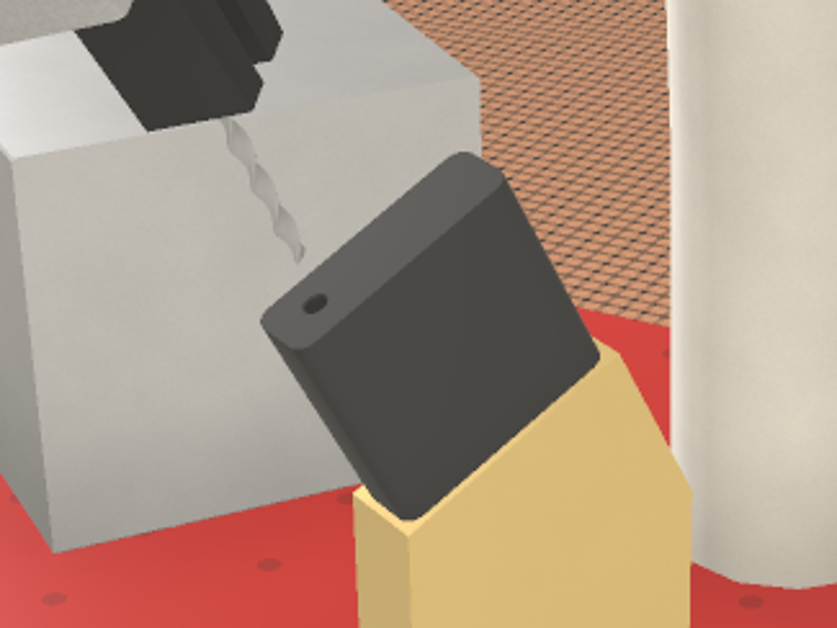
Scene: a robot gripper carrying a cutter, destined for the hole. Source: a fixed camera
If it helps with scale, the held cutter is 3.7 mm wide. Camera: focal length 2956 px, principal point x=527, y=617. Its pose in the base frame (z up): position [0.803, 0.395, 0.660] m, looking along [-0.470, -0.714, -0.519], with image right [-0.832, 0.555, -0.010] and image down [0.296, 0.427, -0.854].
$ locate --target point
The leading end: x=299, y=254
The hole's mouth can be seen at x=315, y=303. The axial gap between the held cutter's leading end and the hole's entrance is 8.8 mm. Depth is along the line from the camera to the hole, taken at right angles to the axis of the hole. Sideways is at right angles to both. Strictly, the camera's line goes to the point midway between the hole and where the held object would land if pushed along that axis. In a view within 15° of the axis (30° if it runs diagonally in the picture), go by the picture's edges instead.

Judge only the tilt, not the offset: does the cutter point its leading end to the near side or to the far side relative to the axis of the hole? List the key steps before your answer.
If it were straight, the cutter would be seen about 56° from end-on
It's seen about 49° from end-on
Its back end leans 56 - 49 = 7° to the near side, so its leading end points to the far side
Answer: far side

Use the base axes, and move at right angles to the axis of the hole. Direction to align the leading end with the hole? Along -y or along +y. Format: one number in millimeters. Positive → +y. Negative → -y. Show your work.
Move right ≈ -2.0 mm, along [-0.86, 0.24, 0.44]
Move to the far side ≈ -1.0 mm, along [-0.22, -0.97, 0.11]
y: -2.0 × 0.24 + -1.0 × -0.97 = 0.5 mm
Answer: 0.5

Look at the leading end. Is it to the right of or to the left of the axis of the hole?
right

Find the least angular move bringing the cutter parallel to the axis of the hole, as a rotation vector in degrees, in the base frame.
[6, 1, -3]

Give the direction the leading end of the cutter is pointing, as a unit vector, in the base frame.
[-0.44, -0.12, -0.89]

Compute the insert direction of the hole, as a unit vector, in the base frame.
[-0.45, 0.00, -0.89]

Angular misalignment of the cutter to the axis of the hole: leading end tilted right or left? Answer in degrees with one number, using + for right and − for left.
-2

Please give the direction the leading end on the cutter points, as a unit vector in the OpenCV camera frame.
[0.31, 0.58, 0.76]

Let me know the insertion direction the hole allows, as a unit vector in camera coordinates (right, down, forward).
[0.39, 0.63, 0.68]

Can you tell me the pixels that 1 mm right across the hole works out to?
6.3

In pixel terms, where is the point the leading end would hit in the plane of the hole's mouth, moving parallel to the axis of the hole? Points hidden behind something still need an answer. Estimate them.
x=323, y=293

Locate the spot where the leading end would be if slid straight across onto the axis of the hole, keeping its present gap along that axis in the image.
x=290, y=264
